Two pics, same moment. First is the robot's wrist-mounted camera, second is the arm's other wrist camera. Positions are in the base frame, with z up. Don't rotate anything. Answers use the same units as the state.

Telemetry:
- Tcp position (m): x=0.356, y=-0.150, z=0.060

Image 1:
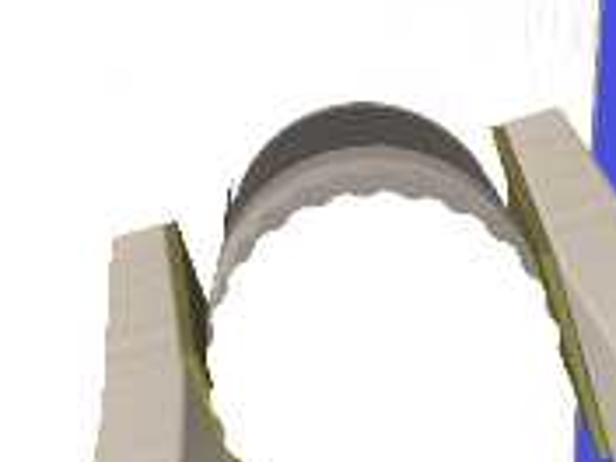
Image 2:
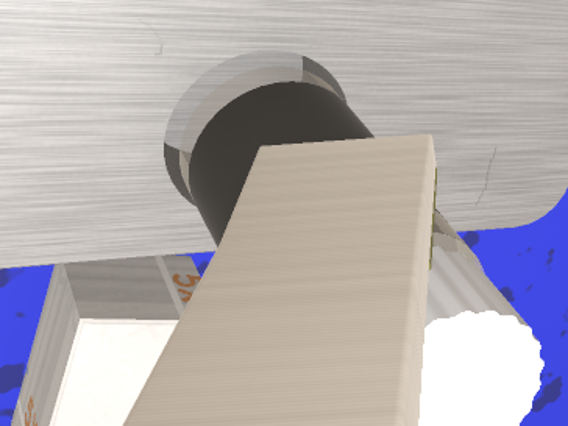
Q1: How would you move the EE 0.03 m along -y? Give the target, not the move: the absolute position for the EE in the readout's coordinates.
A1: x=0.356, y=-0.180, z=0.060
